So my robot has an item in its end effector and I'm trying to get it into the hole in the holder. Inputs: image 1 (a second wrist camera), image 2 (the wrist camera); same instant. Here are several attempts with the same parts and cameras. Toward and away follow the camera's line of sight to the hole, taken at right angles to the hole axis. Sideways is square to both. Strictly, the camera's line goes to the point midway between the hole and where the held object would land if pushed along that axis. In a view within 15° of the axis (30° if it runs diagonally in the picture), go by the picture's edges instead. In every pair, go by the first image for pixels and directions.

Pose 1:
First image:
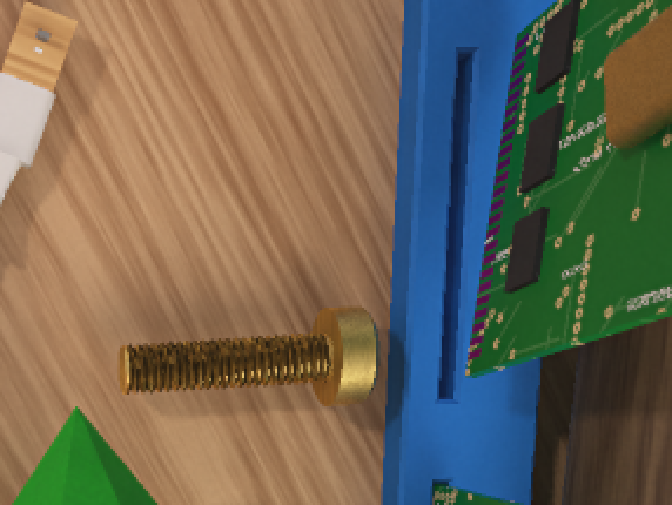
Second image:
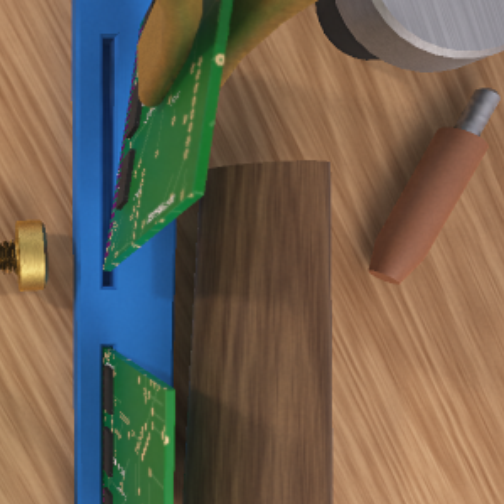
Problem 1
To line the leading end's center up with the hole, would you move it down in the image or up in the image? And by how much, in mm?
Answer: down, 2.0 mm

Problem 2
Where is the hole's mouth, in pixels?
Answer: [457, 230]

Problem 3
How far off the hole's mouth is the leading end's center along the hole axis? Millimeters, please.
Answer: 7.2 mm

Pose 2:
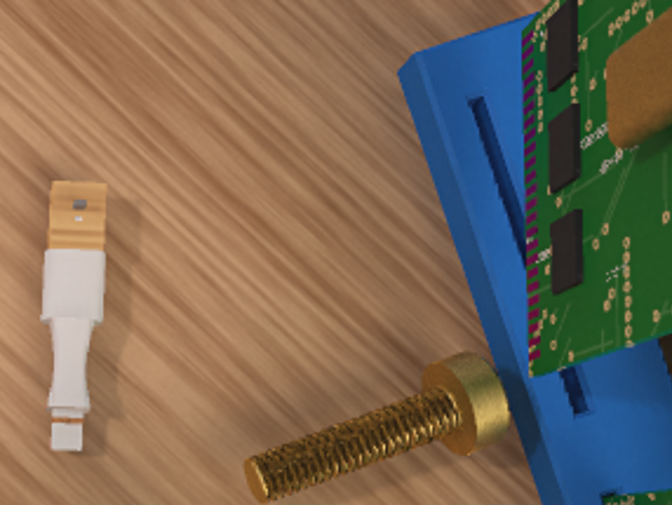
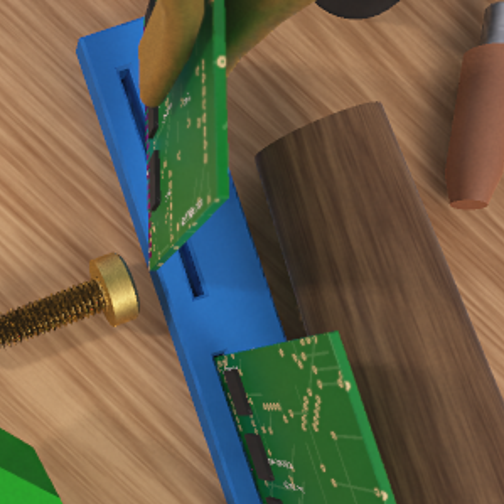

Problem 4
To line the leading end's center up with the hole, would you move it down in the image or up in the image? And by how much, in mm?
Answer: down, 6.5 mm

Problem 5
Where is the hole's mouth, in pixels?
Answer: [531, 253]

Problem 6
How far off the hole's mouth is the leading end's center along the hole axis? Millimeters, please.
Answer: 7.8 mm

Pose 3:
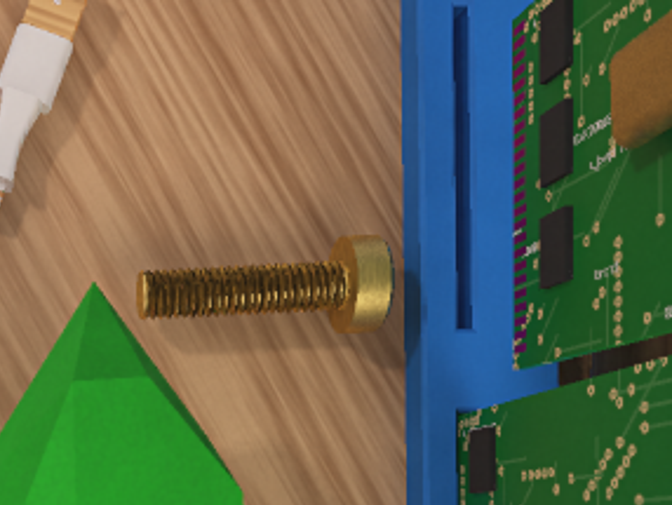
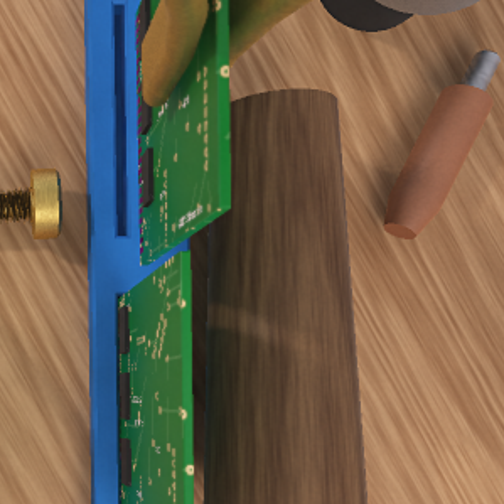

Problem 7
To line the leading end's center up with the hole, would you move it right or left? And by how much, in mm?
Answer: left, 2.0 mm

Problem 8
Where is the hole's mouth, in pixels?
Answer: [464, 165]

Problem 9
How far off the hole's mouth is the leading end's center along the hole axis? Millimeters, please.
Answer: 12.9 mm

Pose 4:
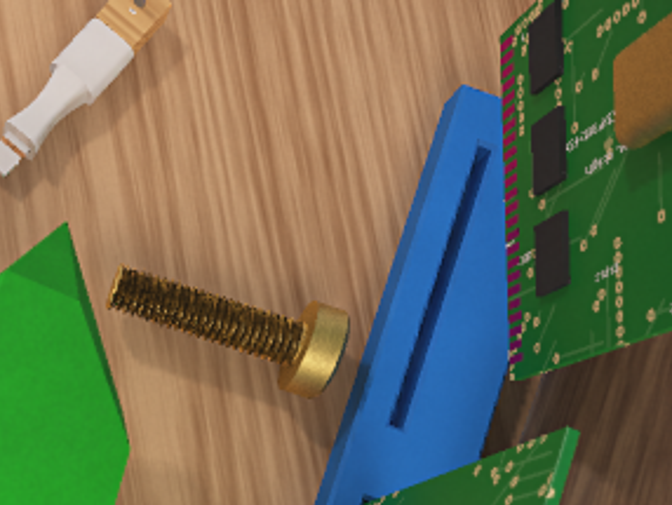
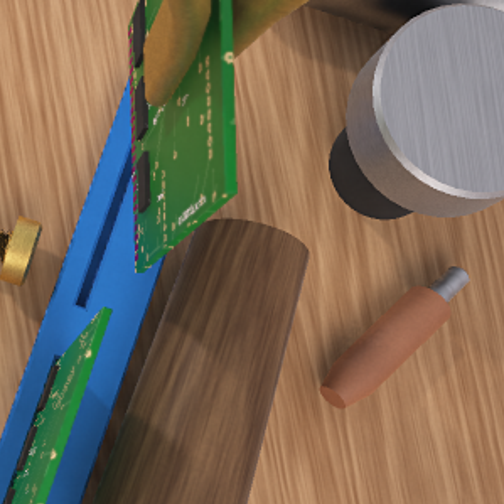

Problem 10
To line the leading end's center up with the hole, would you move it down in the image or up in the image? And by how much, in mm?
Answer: down, 3.1 mm

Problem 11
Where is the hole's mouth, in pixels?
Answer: [443, 283]

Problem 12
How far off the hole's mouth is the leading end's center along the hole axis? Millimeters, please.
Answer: 22.2 mm

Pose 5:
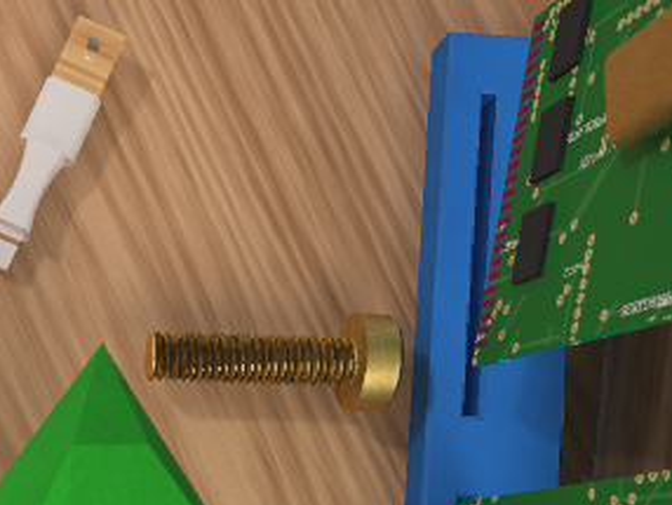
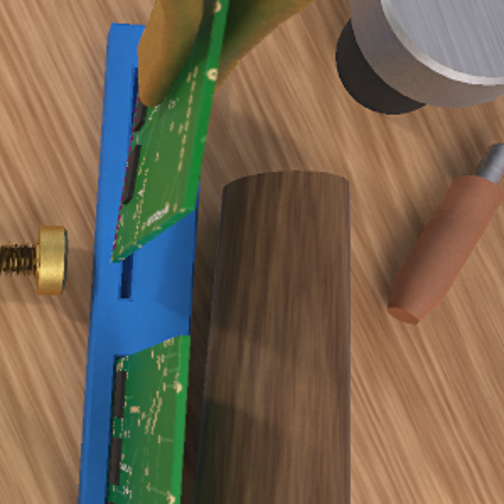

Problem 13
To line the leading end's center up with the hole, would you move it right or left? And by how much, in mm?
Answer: right, 2.2 mm

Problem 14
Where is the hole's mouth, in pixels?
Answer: [481, 253]

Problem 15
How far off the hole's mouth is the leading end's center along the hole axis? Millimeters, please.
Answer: 12.7 mm
